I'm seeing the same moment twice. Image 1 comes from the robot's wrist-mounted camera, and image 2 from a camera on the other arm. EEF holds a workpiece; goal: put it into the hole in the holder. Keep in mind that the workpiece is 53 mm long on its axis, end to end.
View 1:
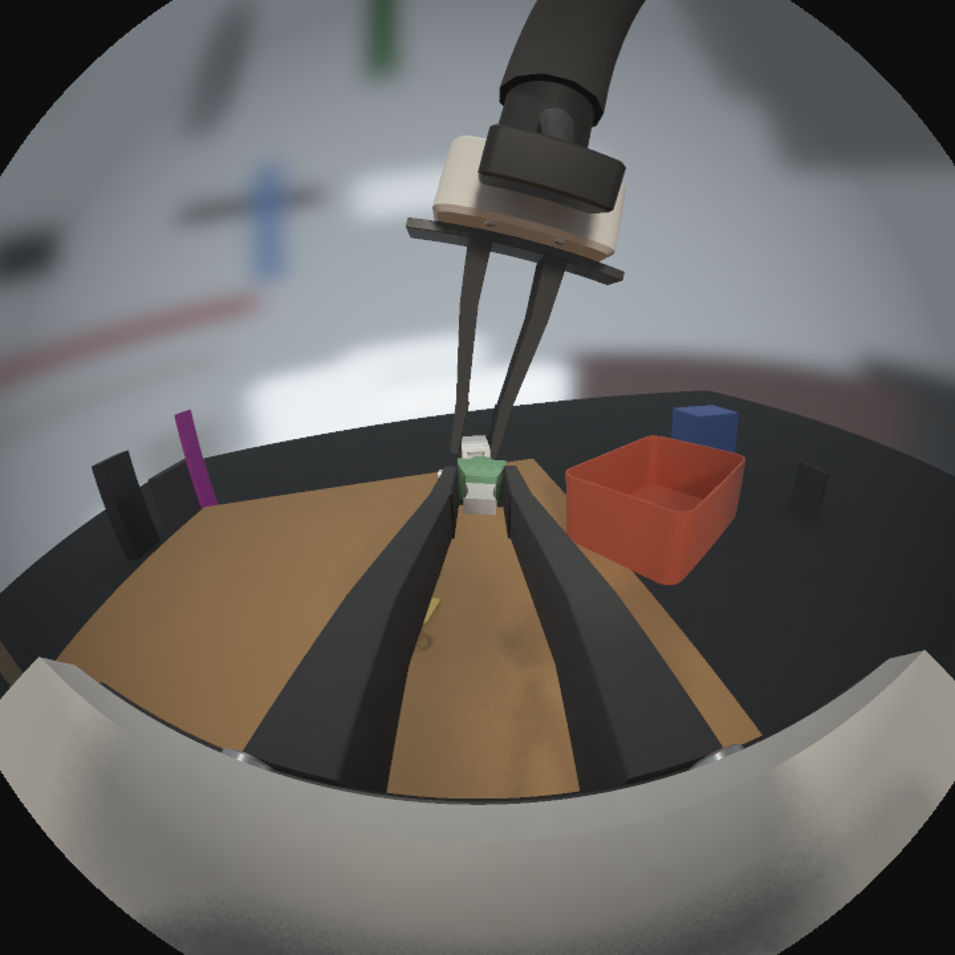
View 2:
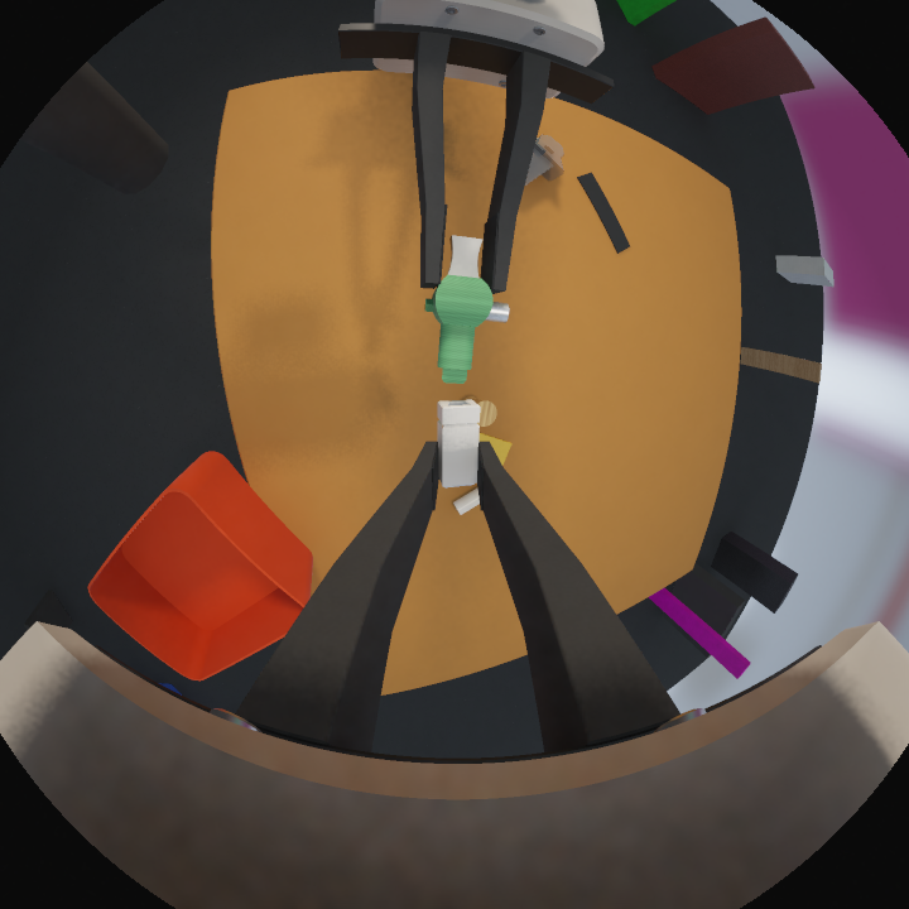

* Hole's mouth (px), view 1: (476, 457)
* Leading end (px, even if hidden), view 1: (481, 461)
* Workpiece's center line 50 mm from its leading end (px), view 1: (479, 503)
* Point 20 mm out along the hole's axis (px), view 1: (478, 467)
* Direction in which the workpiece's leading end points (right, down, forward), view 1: [0.01, -0.32, 0.95]
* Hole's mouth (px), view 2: (458, 403)
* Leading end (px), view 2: (453, 382)
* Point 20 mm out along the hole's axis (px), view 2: (459, 348)
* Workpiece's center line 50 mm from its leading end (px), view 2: (465, 246)
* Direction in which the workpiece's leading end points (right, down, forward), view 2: [-0.09, 0.93, 0.35]
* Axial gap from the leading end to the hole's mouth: 8 mm
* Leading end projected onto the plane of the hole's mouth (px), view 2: (452, 403)
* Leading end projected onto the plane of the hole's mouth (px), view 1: (480, 457)
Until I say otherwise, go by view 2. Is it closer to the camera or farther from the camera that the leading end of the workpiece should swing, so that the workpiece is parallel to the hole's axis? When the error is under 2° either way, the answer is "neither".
Farther
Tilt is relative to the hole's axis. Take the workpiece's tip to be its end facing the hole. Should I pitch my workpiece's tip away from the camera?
Yes.
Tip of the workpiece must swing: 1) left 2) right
2
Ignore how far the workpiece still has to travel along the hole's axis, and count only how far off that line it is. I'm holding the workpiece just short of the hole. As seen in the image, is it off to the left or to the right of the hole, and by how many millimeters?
To the left, 2 mm
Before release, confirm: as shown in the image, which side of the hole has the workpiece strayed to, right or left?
Left
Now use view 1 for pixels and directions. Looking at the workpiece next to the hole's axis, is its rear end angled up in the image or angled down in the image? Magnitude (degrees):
Down, 2°
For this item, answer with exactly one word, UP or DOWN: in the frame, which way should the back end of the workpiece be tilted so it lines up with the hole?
UP
